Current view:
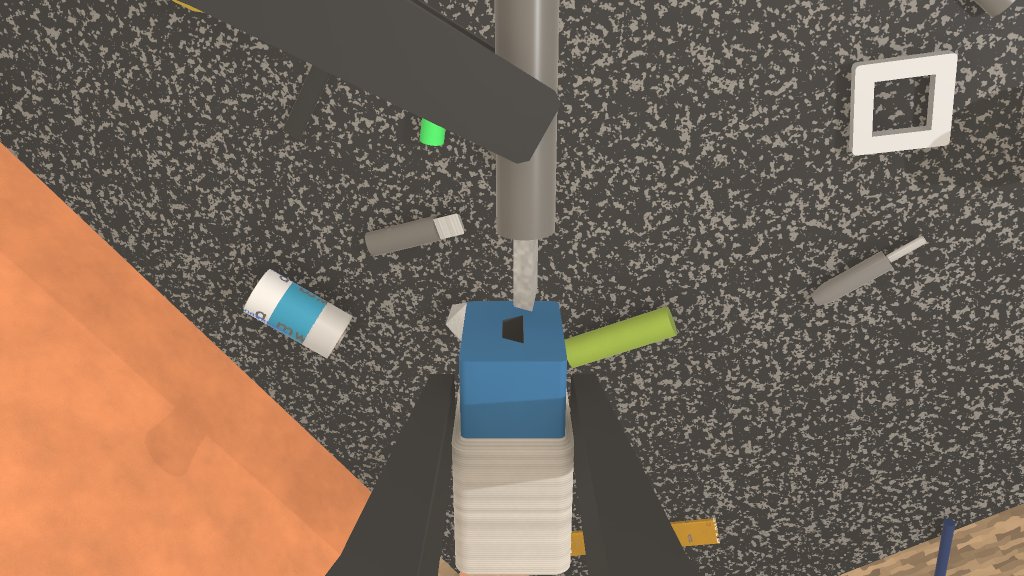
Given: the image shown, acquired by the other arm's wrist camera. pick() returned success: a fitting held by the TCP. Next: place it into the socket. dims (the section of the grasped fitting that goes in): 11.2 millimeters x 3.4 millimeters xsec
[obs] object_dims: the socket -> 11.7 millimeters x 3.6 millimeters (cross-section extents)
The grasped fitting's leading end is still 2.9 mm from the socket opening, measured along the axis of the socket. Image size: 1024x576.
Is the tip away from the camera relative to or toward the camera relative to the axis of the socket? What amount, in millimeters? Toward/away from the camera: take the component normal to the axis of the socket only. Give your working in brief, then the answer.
Tip at [525, 299], socket at [512, 328]
Gap along the axis ≈ 2.9 mm
Pushed straight in, it lands at [525, 315]
Its miss has a component of 13.3 px away from the camera
Scale that way ≈ 2.32 px/mm
Offset = 13.3 / 2.32 = 5.7 mm
Final answer: Away, 5.7 mm
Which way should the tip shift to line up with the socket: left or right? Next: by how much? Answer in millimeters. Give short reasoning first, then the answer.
Tip at [525, 299], socket at [512, 328]
Gap along the axis ≈ 2.9 mm
Pushed straight in, it lands at [525, 315]
Its miss has a component of 12.3 px right
Scale that way ≈ 5.85 px/mm
Offset = 12.3 / 5.85 = 2.1 mm
Final answer: Left, 2.1 mm
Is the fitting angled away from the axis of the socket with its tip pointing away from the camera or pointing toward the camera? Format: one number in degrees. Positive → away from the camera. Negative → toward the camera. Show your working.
Tip at [525, 299]
30 mm back along its center line: [526, 124]
If it were straight, that would be at [526, 125]
The difference has a component of 0.7 px away from the camera
At about 1.01 px/mm, that's 0.7 / 1.01 = 0.7 mm
Its tail end leans asin(0.7 / 30) = 1° that way, so its tip points toward the camera
Final answer: -1
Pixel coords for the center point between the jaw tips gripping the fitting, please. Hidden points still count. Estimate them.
[541, 124]
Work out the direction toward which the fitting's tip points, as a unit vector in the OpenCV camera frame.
[0.00, 0.94, 0.34]
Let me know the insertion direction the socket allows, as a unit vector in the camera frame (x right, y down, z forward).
[0.00, 0.93, 0.36]
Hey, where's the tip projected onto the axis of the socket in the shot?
[512, 312]
